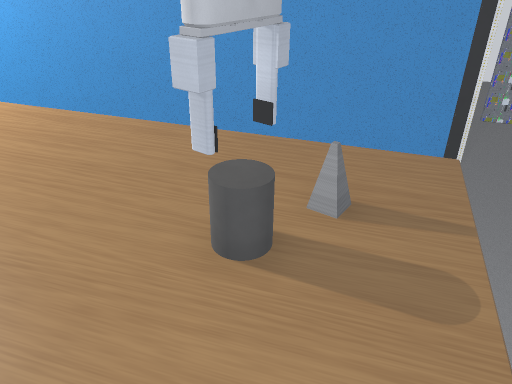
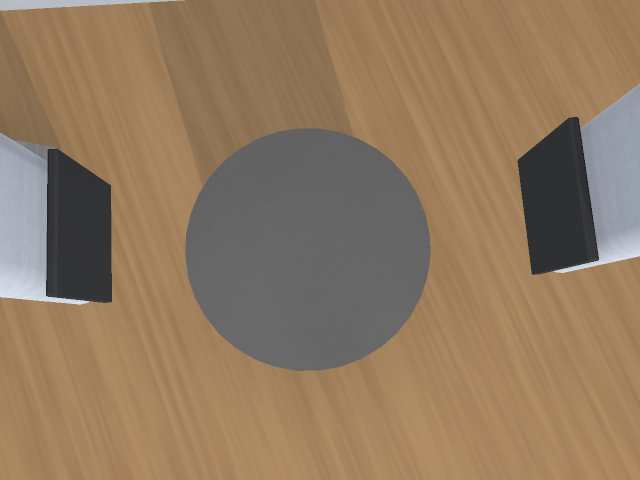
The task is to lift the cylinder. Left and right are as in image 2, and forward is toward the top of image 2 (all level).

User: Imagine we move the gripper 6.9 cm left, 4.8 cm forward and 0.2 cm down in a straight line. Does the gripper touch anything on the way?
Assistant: No.
